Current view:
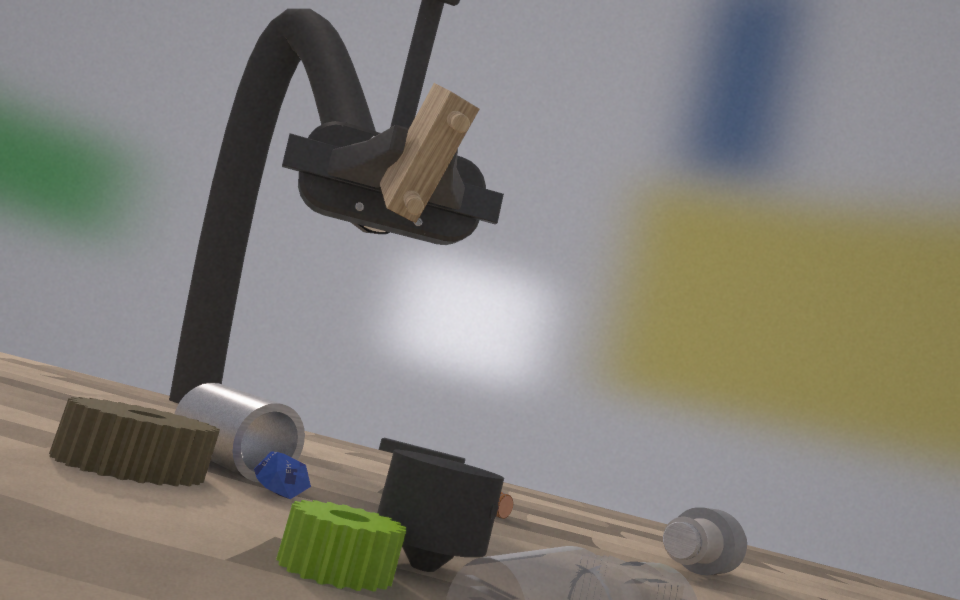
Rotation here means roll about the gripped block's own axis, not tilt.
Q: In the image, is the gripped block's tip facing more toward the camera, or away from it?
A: Toward
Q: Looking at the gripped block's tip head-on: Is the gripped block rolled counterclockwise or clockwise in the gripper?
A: Clockwise
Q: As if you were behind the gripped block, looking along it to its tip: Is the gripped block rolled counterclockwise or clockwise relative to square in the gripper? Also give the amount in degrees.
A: Counterclockwise, 13.3°
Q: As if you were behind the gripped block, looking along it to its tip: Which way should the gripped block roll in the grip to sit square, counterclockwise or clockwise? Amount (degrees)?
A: Clockwise, 13.3°
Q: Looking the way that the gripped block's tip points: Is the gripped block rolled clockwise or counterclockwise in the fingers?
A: Counterclockwise
